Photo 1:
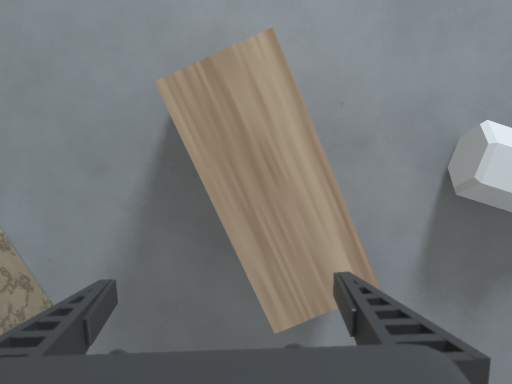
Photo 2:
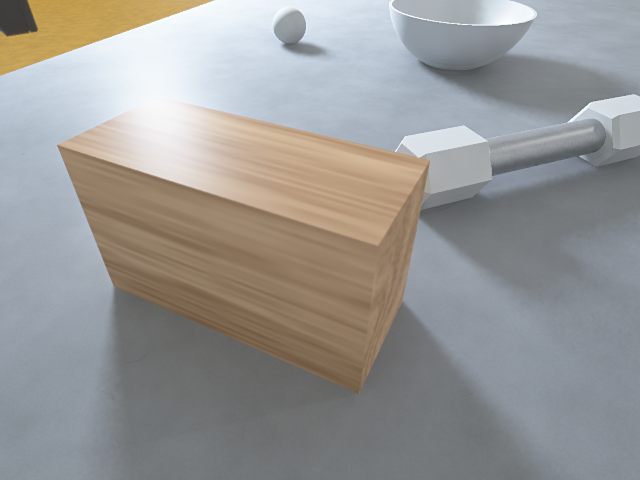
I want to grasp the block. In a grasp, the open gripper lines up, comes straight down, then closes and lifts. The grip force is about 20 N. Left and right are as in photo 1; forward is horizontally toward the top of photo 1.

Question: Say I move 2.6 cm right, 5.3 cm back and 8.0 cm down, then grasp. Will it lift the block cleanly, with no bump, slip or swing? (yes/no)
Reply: no

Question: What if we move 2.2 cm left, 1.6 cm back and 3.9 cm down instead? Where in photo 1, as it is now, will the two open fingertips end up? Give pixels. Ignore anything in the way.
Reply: [94, 288] and [264, 282]
